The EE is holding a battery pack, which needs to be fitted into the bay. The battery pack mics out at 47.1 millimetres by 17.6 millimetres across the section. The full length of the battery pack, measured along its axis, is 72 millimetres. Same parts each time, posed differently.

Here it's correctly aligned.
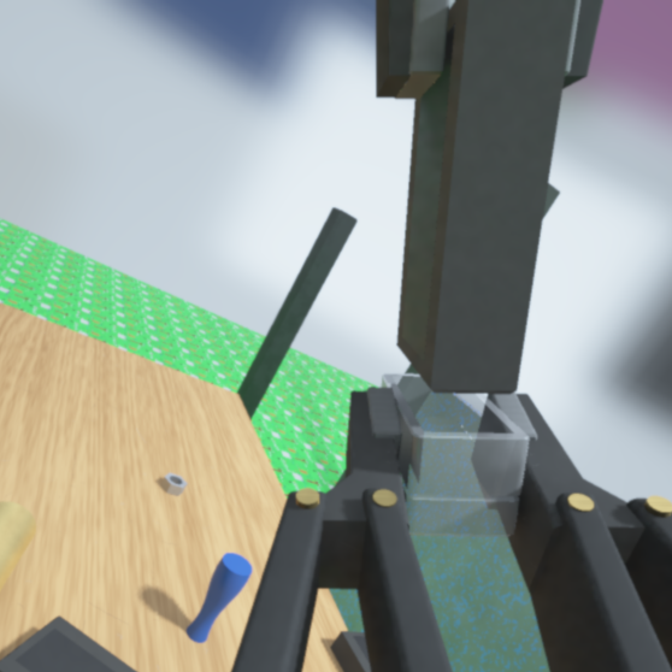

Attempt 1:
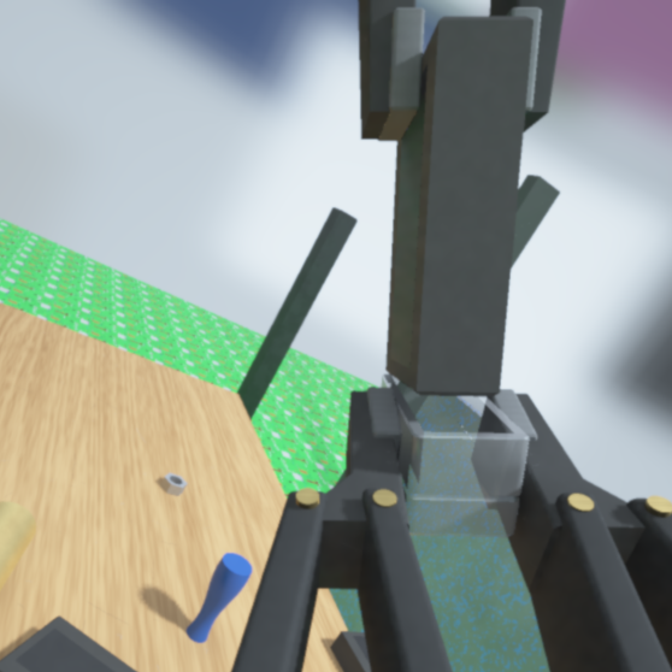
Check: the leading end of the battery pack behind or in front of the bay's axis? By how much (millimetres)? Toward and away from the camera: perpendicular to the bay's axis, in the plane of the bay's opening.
3 mm behind
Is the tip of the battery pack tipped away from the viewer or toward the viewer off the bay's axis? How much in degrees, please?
8 degrees toward
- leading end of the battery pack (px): [433, 383]
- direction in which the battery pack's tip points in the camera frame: [-0.01, 0.98, 0.20]

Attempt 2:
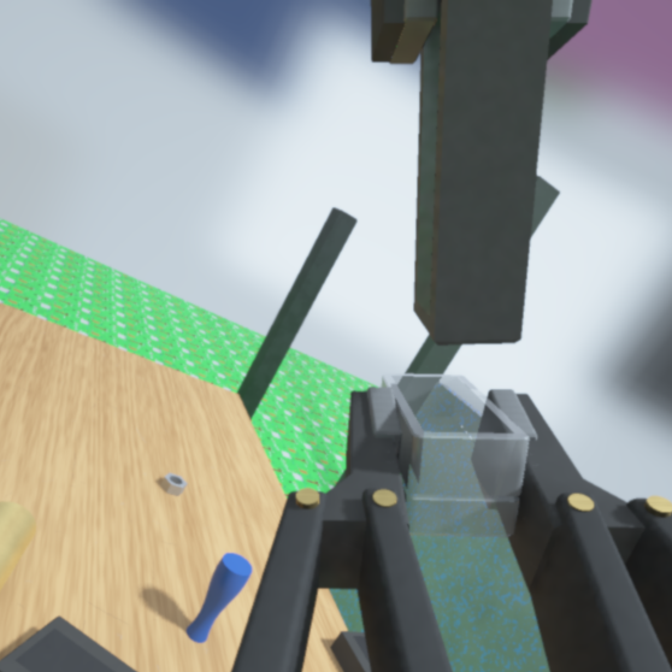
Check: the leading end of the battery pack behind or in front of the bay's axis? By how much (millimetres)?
6 mm behind
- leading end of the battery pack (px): [458, 327]
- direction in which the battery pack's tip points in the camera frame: [0.05, 0.94, 0.33]

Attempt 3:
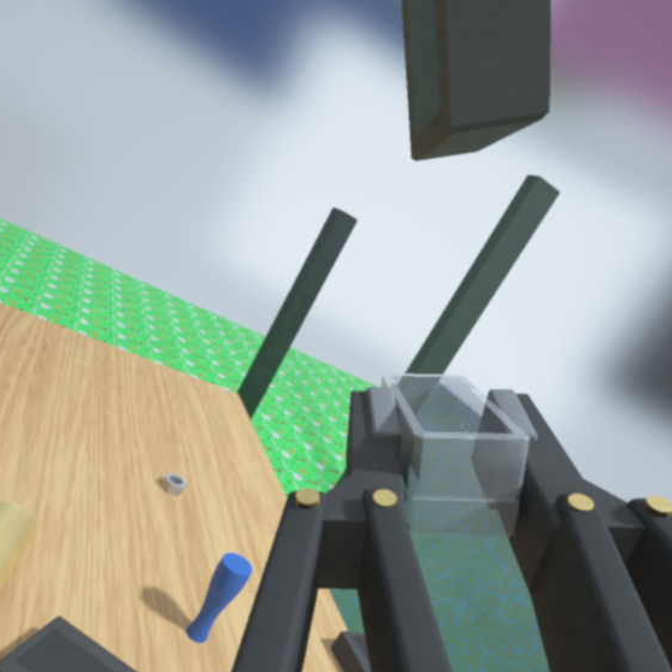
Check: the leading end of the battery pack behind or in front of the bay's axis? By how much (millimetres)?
4 mm behind
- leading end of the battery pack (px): [467, 144]
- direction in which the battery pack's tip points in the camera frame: [0.14, 0.94, 0.32]

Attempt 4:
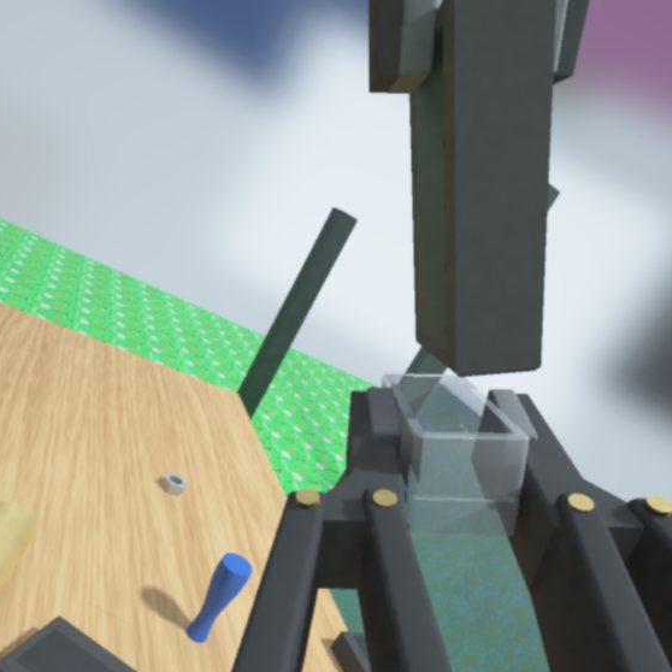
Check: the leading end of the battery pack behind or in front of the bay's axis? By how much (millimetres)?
5 mm behind
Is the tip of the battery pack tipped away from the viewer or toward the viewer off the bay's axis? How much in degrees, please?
1 degree toward
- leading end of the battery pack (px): [468, 356]
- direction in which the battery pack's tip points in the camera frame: [0.09, 0.95, 0.30]

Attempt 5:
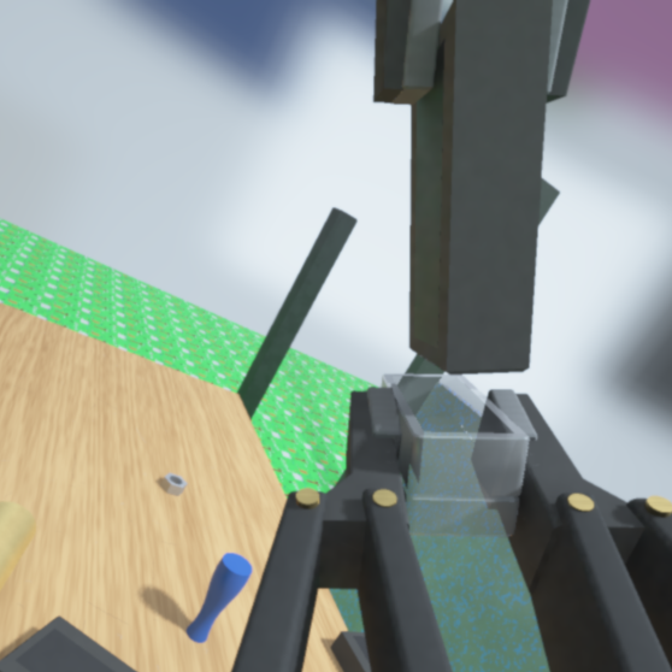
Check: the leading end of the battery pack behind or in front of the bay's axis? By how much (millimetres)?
8 mm behind
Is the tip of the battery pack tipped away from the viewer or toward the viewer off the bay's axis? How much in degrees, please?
4 degrees toward
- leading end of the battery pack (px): [459, 360]
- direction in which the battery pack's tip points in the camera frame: [0.05, 0.97, 0.25]

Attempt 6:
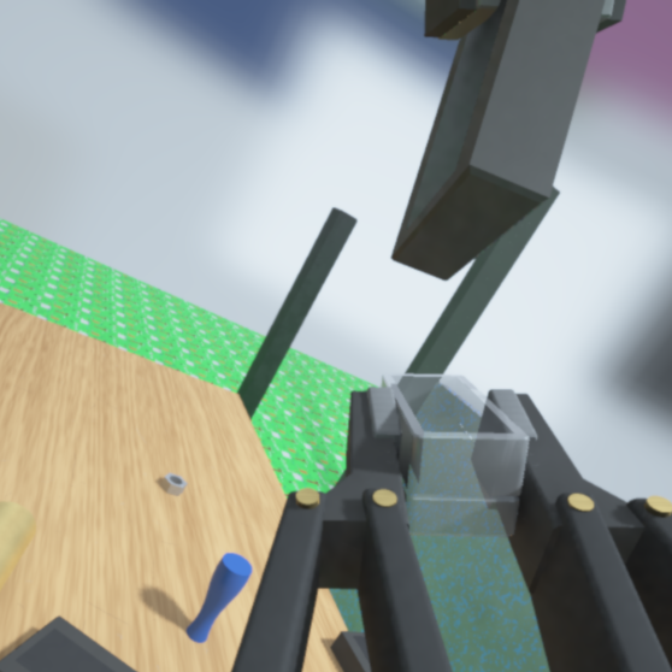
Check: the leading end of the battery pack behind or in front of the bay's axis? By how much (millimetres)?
6 mm behind
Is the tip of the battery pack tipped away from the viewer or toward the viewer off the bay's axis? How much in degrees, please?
31 degrees toward
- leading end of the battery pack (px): [455, 236]
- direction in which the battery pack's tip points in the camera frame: [-0.31, 0.94, -0.13]

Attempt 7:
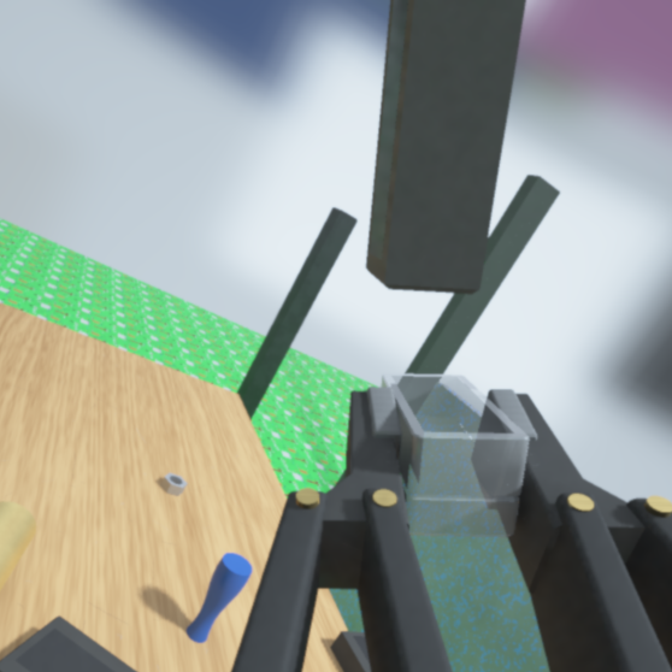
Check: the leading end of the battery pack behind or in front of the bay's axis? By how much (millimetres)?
7 mm in front
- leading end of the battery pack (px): [412, 281]
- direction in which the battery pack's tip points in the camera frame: [-0.05, 0.94, 0.34]
